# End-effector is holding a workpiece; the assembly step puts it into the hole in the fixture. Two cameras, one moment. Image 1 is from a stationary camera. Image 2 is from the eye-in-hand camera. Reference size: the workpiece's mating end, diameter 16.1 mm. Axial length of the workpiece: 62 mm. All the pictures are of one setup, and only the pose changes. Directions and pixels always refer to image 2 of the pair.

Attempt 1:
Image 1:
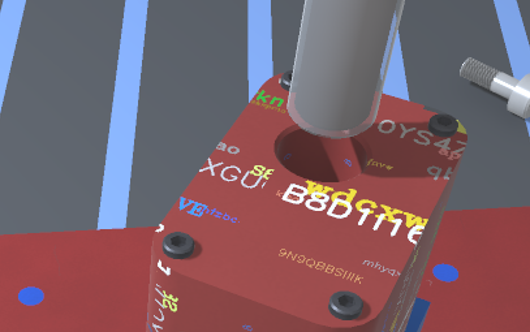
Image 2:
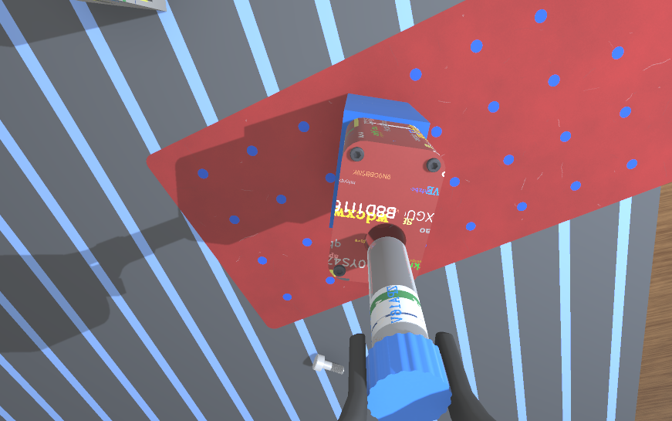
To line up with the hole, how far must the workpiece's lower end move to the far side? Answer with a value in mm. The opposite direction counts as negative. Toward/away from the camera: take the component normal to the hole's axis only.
0
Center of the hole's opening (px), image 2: [385, 241]
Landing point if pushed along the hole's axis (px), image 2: [385, 241]

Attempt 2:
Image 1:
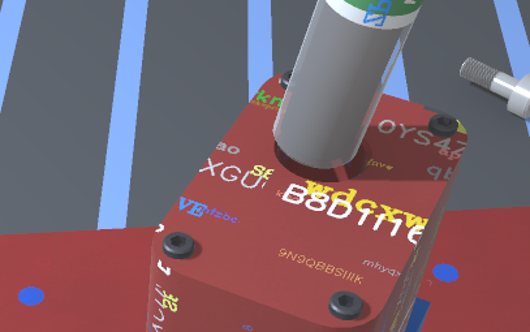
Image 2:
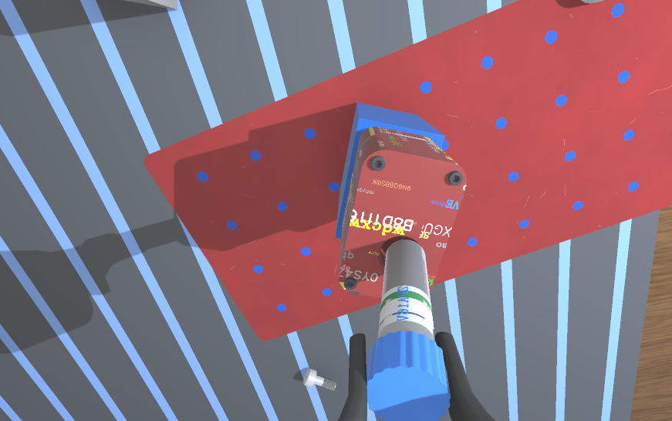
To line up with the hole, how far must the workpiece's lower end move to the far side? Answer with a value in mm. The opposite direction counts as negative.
1
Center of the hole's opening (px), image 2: [399, 254]
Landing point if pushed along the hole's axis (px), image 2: [404, 252]

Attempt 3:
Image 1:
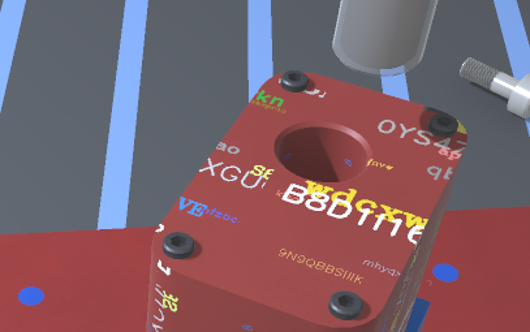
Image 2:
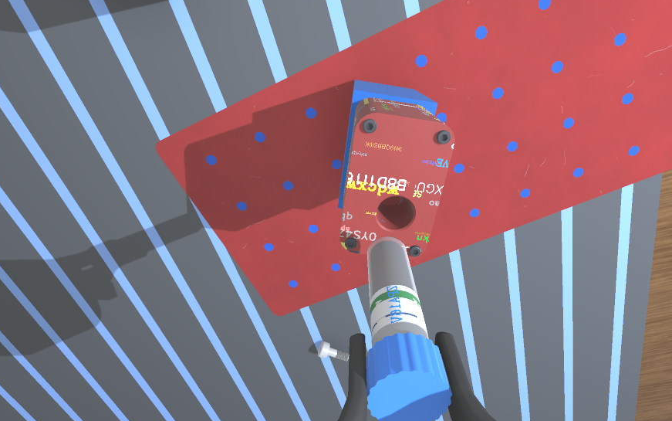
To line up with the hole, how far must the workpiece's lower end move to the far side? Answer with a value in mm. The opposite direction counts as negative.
-8
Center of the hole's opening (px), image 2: [395, 214]
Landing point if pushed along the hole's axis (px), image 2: [383, 232]

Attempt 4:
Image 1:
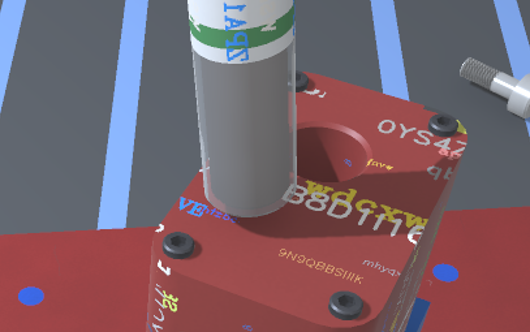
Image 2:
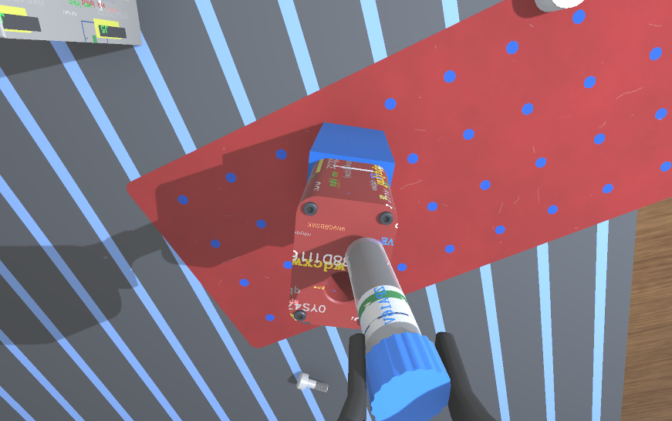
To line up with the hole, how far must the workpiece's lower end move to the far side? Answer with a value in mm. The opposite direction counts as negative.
21
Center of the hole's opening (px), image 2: [343, 288]
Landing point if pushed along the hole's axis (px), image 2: [364, 248]
